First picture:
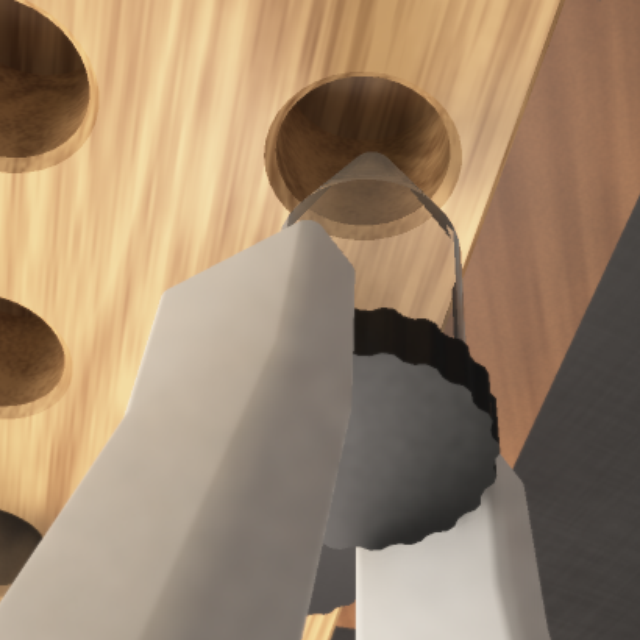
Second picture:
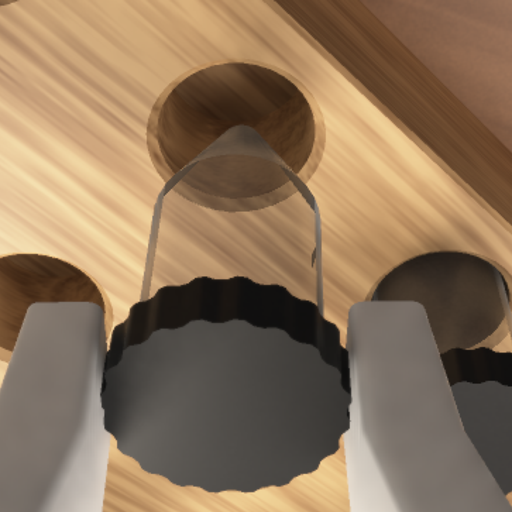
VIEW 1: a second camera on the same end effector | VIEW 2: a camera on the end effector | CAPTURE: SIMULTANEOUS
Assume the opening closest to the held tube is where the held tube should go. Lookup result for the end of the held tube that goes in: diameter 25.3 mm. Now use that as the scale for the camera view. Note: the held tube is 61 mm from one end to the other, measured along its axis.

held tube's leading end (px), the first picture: [372, 170]
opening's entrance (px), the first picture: [363, 160]
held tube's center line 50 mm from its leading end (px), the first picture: [362, 392]
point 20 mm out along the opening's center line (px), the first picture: [361, 239]
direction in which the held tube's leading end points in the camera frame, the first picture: [0.03, -0.66, 0.75]
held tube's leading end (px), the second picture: [241, 141]
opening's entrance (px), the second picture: [236, 139]
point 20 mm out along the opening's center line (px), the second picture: [236, 211]
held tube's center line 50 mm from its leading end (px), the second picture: [228, 351]
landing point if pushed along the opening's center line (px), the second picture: [241, 134]
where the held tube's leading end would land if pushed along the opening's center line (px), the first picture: [372, 161]
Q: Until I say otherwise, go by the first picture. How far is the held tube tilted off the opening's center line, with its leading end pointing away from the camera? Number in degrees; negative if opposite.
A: 2
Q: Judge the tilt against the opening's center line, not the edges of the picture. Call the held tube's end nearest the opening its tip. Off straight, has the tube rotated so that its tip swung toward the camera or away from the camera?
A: Away from the camera
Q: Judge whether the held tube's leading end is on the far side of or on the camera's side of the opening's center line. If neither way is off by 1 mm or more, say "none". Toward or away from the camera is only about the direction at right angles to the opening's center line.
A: none
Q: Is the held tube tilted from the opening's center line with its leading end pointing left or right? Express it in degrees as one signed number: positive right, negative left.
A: 1
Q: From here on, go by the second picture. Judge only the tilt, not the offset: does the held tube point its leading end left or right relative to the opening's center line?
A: right
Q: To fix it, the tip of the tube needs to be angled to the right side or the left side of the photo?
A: It needs to be angled to the left side.
